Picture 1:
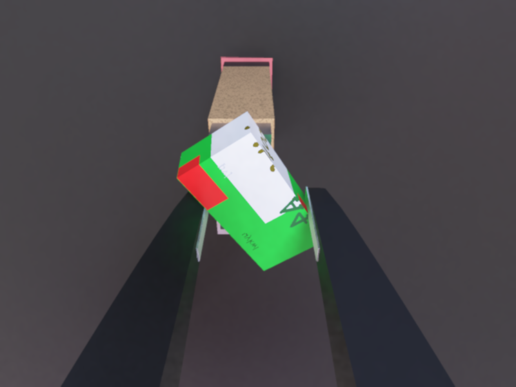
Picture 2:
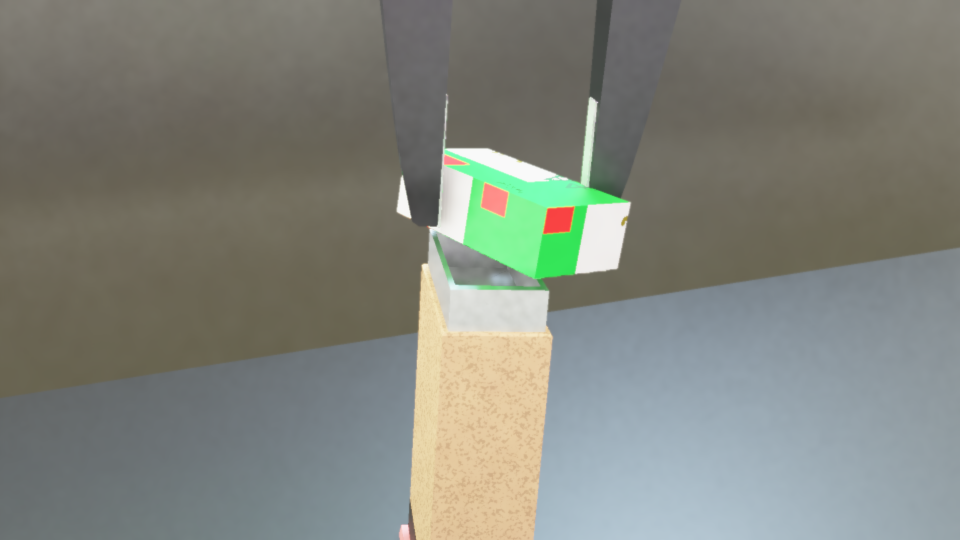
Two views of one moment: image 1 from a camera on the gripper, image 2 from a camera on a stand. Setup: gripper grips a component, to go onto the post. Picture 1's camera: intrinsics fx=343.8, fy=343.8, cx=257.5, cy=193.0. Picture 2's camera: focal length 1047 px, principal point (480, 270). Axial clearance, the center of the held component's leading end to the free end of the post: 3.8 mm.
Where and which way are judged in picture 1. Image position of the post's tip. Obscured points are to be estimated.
(241, 189)

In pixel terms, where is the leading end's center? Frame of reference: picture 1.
(254, 184)

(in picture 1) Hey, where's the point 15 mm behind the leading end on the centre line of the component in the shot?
(257, 205)

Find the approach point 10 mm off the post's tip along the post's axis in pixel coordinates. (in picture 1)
(241, 202)

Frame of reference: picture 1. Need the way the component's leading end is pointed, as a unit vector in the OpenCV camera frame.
[-0.09, -0.58, 0.81]

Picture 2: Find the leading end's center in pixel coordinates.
(503, 239)

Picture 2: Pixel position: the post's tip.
(484, 257)

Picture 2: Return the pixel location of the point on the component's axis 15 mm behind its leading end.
(511, 189)

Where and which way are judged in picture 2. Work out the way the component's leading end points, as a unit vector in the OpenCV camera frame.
[-0.15, 0.94, 0.30]

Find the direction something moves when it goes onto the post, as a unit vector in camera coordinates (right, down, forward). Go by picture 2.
[-0.07, 0.95, 0.31]

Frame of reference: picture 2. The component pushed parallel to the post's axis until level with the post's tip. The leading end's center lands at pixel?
(502, 252)

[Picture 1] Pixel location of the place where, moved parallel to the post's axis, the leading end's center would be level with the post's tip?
(254, 180)

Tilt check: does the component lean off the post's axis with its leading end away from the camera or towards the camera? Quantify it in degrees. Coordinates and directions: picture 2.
Towards, 1 degree

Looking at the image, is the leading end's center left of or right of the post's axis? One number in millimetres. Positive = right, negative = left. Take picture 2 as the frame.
4.8

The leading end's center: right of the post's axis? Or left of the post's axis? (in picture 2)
Right

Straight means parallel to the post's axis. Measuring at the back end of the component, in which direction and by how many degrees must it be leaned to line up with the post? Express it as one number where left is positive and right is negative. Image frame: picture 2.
+5°

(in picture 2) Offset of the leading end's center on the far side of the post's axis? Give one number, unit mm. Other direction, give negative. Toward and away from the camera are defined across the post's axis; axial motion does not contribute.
5.9

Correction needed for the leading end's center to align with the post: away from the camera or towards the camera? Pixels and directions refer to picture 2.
Towards

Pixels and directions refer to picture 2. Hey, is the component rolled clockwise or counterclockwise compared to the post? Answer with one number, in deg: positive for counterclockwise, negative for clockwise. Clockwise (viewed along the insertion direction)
32

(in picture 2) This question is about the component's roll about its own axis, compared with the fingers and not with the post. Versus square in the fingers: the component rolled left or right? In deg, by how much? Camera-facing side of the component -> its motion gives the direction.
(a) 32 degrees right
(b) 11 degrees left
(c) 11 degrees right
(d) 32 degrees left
a
